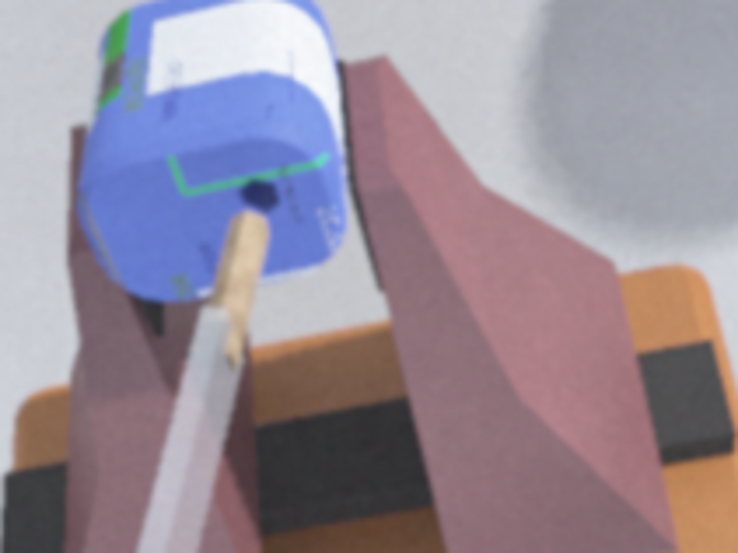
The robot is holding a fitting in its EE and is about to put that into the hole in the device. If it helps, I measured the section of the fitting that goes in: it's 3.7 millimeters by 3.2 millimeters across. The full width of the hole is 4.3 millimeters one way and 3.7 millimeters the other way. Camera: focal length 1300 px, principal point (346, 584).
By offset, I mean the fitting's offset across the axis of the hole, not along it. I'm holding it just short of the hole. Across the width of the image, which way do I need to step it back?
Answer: To the right.
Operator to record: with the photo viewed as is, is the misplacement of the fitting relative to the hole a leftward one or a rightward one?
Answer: Leftward
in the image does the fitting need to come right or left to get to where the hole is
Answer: right
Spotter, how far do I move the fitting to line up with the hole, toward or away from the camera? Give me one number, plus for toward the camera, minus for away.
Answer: -0.8 mm
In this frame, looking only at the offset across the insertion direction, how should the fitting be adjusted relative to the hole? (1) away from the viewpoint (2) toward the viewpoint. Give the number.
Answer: 1
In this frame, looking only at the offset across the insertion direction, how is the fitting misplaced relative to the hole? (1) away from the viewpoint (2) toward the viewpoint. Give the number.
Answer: 2
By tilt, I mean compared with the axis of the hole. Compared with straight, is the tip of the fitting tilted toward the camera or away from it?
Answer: The tip is tilted 10° toward the camera.
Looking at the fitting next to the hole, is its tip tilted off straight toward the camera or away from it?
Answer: Its tip is tilted off toward the camera.
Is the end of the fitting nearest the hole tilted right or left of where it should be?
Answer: right
